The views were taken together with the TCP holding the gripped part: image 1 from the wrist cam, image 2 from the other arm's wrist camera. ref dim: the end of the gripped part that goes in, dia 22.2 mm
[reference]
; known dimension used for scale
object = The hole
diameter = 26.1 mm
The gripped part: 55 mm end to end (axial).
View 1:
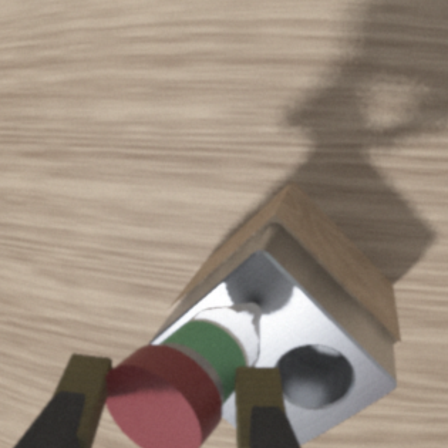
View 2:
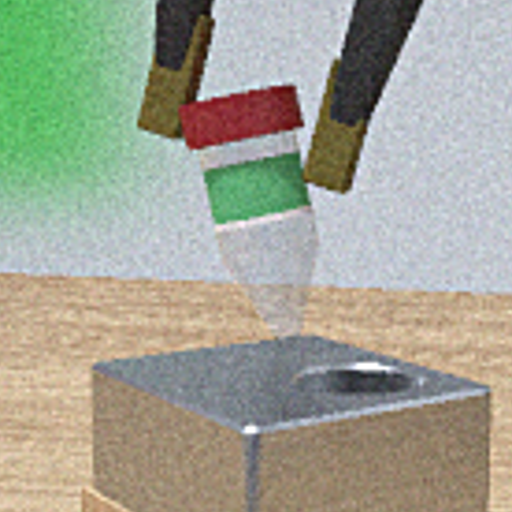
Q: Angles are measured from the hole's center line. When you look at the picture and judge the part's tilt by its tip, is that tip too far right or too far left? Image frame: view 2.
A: The tip is too far right.
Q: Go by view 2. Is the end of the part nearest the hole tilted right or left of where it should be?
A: right
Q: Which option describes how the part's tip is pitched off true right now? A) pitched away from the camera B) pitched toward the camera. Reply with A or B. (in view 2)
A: B
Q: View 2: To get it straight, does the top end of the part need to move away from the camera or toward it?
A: Toward
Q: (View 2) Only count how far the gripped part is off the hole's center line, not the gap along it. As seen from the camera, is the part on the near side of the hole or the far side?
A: far
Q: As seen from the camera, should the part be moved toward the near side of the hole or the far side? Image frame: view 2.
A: near
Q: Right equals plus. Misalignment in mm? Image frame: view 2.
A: -14.7 mm
